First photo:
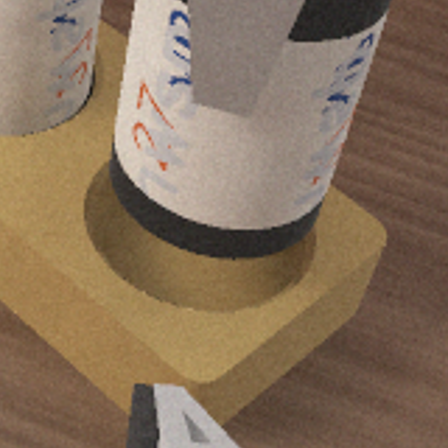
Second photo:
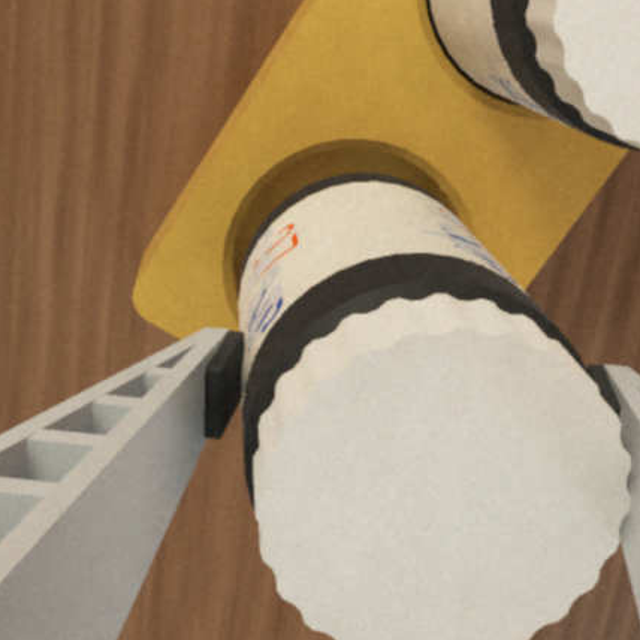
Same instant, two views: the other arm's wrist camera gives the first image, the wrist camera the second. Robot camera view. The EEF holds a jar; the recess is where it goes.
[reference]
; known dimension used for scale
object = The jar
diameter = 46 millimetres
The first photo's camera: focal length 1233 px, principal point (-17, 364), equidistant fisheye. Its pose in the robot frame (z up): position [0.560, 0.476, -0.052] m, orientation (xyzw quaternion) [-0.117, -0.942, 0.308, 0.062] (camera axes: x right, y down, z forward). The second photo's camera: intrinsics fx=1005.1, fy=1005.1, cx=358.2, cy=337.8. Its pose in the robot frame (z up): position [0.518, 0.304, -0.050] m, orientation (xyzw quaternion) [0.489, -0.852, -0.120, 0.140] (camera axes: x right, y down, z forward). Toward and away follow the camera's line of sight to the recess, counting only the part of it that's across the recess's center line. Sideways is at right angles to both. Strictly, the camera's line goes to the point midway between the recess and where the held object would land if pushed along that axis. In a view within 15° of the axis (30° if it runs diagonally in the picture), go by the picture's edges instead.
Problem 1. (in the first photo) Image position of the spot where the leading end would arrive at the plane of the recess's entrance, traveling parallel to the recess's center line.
(205, 220)
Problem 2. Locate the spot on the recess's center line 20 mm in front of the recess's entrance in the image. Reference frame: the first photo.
(218, 154)
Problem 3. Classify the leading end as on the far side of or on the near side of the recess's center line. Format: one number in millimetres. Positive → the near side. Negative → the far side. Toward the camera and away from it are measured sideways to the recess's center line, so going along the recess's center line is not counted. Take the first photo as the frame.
0.0
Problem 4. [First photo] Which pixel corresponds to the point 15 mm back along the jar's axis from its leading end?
(228, 133)
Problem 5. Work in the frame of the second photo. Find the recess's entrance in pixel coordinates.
(352, 268)
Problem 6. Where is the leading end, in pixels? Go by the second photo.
(358, 289)
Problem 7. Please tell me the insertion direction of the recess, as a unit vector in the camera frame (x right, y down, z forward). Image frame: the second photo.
[-0.12, -0.34, 0.93]
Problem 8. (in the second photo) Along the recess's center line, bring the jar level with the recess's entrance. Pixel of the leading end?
(351, 272)
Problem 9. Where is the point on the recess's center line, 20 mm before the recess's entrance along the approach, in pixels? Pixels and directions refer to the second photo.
(364, 298)
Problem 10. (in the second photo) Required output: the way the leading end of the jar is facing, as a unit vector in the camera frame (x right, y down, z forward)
[-0.12, -0.34, 0.93]
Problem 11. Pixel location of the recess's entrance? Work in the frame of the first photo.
(201, 219)
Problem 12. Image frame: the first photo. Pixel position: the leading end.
(214, 184)
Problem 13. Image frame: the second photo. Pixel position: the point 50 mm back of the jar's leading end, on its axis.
(399, 390)
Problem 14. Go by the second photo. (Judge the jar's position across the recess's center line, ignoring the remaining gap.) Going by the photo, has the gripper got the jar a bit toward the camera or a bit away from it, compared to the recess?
A bit away from the camera, 0.9 mm.
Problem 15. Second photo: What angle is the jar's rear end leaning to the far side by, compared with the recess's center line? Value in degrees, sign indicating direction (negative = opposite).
0
